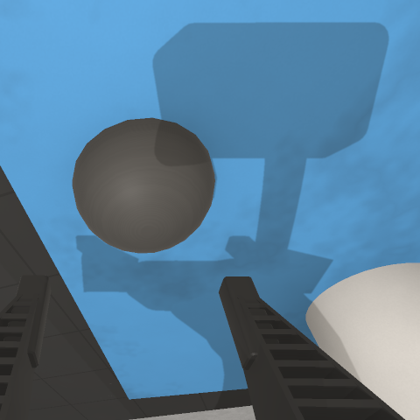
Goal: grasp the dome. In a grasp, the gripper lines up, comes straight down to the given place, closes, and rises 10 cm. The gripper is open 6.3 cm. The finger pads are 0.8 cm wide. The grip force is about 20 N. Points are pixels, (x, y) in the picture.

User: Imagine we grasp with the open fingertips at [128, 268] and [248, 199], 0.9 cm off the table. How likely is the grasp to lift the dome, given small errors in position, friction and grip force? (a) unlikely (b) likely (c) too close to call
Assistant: a
